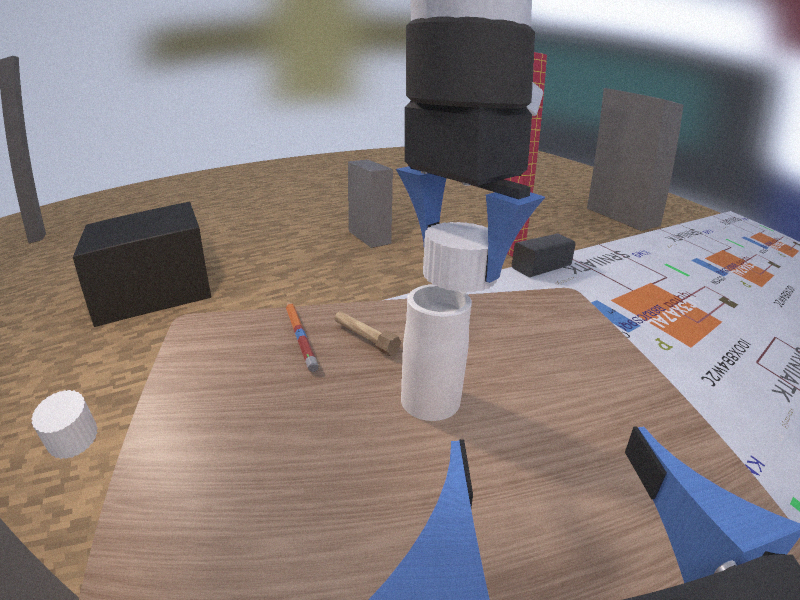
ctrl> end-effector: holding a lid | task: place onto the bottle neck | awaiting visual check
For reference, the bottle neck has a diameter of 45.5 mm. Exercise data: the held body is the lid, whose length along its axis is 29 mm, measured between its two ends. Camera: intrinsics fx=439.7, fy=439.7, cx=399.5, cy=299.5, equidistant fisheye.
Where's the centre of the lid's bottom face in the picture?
[460, 274]
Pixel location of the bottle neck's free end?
[439, 298]
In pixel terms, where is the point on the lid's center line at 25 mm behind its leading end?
[463, 240]
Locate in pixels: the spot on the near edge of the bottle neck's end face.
[437, 314]
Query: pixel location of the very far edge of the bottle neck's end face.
[441, 284]
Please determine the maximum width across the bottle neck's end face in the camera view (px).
62 px
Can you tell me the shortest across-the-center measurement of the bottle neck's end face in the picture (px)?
30 px
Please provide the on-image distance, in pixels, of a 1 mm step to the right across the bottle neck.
1.4
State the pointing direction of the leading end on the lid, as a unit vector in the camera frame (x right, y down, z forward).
[-0.03, 0.87, 0.49]
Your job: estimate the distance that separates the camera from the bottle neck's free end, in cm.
30.9 cm
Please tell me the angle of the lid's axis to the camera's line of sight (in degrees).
65°
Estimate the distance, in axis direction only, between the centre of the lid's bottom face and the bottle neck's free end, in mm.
18.3 mm
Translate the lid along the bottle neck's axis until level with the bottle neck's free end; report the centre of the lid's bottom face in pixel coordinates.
[457, 297]
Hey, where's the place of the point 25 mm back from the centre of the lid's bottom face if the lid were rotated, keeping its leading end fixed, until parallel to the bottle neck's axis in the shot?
[463, 240]
